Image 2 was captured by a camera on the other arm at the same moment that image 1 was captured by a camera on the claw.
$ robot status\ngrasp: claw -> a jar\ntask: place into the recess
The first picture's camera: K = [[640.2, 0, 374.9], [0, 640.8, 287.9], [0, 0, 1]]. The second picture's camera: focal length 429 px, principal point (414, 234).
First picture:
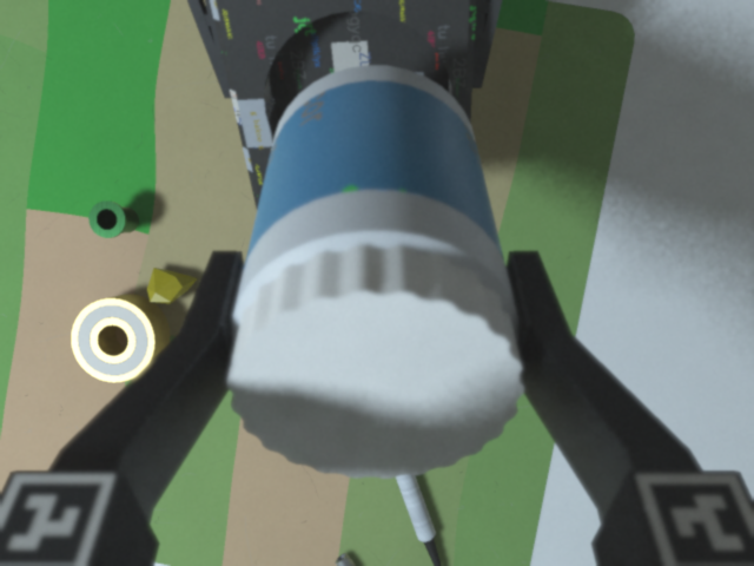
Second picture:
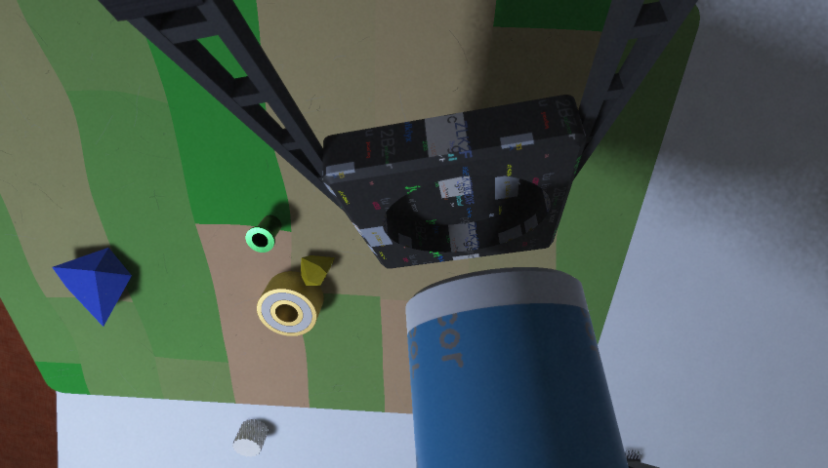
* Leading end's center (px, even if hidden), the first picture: (374, 160)
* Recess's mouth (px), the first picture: (358, 107)
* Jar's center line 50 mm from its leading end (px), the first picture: (375, 273)
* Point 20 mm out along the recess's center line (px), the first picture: (357, 139)
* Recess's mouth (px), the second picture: (465, 220)
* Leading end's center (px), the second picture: (490, 295)
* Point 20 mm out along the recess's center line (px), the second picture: (472, 272)
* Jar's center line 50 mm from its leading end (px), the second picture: (517, 461)
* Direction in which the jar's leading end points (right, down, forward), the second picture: [-0.08, -0.90, 0.42]
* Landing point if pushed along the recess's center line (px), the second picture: (479, 221)
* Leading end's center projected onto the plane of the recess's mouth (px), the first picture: (374, 114)
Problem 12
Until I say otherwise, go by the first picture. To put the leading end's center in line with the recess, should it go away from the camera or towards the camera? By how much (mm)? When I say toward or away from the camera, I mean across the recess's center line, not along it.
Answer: Towards, 2 mm
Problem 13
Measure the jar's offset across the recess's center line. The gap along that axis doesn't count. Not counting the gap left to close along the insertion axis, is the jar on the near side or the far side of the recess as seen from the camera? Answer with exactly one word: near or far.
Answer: far
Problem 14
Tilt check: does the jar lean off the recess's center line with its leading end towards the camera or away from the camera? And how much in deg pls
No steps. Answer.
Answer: Away, 0.2°
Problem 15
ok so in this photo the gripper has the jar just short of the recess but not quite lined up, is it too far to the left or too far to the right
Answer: too far to the right
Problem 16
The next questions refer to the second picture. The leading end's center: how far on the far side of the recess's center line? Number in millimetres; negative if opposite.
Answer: 3
